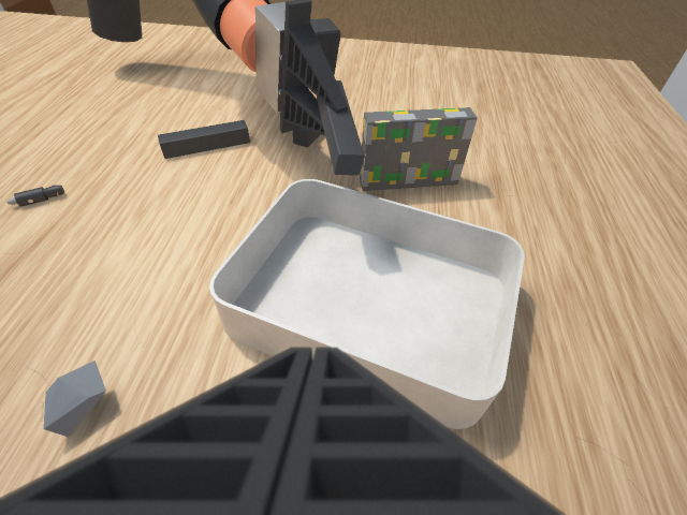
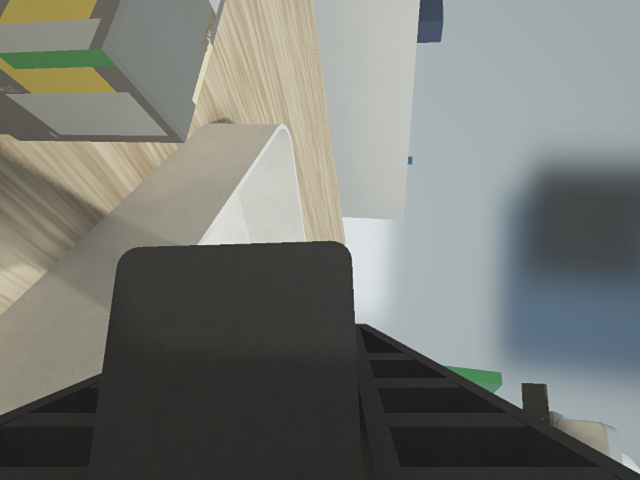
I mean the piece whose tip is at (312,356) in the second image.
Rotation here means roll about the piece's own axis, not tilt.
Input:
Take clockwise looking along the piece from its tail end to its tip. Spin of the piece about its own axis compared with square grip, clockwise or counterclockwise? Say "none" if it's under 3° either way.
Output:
none
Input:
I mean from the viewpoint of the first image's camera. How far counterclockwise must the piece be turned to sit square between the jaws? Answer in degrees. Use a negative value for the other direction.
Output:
1
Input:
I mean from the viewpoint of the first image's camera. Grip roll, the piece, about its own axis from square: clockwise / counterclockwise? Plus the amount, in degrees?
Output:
clockwise, 1°
